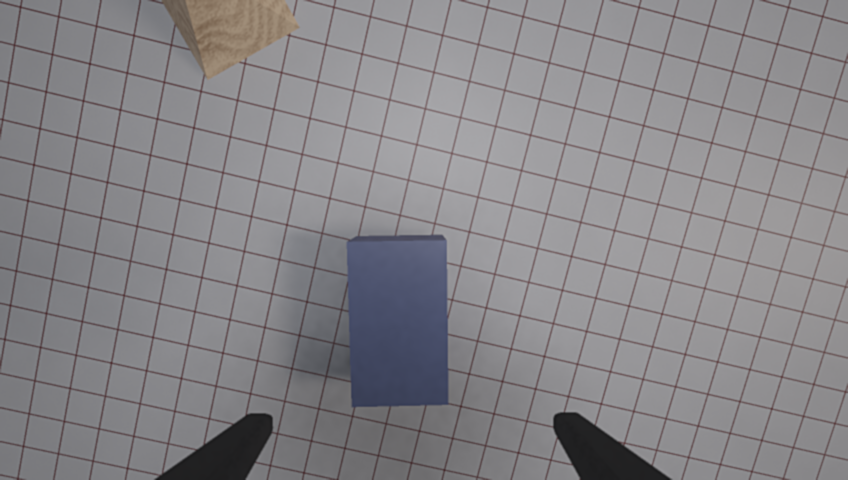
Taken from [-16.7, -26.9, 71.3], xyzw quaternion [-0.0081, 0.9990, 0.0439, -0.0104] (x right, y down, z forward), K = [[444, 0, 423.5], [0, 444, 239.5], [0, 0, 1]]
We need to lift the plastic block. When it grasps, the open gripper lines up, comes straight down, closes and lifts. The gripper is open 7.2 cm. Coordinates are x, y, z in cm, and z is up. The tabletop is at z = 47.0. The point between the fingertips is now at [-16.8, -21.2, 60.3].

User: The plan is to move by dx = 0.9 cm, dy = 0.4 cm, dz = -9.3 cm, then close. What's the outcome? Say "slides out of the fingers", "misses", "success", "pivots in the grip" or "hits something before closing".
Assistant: misses
